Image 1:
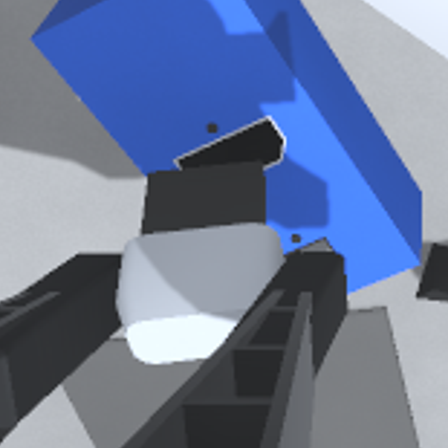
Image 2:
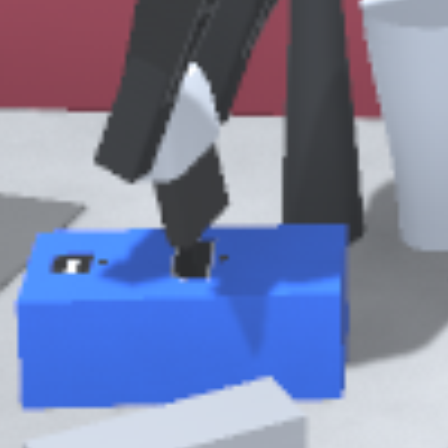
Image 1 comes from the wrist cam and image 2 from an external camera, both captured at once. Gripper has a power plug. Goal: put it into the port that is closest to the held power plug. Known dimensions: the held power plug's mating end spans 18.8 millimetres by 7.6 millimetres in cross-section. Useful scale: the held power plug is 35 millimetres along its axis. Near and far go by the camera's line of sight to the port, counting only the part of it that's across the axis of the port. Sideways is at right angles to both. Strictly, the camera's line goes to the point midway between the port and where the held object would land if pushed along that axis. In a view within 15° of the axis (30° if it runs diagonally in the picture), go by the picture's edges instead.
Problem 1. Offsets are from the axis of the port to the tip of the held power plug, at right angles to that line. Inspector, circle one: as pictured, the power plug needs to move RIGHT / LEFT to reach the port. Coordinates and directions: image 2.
Left

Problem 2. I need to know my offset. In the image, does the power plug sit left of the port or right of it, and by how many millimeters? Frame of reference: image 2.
Right of it, 0.9 mm

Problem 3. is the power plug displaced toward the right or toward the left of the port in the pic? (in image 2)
toward the right

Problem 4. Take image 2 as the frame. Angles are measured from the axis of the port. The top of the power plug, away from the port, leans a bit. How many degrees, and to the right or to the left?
10.2° to the left

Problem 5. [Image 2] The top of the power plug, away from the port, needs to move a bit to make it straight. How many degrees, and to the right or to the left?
10.2° to the right

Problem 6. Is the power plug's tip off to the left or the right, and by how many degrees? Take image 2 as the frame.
The right, 10.2°

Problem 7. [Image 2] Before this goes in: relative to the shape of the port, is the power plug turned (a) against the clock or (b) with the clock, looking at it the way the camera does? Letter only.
b

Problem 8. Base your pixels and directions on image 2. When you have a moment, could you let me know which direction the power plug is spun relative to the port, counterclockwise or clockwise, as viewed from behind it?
Clockwise

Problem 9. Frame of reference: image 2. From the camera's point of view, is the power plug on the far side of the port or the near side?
The far side
